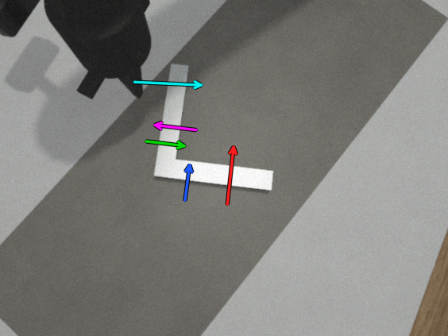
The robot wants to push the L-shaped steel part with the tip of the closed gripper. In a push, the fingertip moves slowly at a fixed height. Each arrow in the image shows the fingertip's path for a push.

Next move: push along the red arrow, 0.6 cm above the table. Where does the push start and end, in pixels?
From (227, 204) to (233, 147)

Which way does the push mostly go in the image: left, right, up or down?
up

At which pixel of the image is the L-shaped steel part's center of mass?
(194, 144)

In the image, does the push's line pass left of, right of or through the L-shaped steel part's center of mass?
Right of it

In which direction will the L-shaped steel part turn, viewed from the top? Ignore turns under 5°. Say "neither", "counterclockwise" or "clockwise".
counterclockwise
